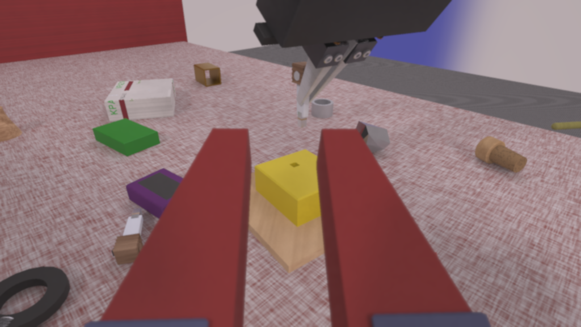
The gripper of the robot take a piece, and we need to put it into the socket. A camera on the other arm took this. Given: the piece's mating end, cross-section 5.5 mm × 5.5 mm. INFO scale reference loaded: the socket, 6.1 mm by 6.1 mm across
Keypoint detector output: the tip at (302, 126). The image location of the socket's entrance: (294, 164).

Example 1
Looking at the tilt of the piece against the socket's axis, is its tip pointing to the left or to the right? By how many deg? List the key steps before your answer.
Tip at (302, 126)
30 mm back along its center line: (303, 88)
If it were straight, that would be at (303, 89)
The difference has a component of 0.2 px to the right
At about 1.32 px/mm, that's 0.2 / 1.32 = 0.2 mm
Its tail end leans asin(0.2 / 30) = 0° that way
Final answer: 0°
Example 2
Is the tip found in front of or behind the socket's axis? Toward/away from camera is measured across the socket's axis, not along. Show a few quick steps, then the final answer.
Tip at (302, 126), socket at (294, 164)
Gap along the axis ≈ 29.4 mm
Pushed straight in, it lands at (301, 158)
Its miss has a component of 6.3 px away from the viewer
Scale that way ≈ 0.58 px/mm
Offset = 6.3 / 0.58 = 10.9 mm
Final answer: Behind
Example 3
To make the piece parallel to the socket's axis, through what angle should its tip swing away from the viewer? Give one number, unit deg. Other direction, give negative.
3
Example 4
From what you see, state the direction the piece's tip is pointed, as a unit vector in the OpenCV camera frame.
[-0.02, 0.89, 0.45]
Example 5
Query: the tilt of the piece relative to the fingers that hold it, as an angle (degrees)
38
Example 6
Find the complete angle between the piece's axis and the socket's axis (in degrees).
3
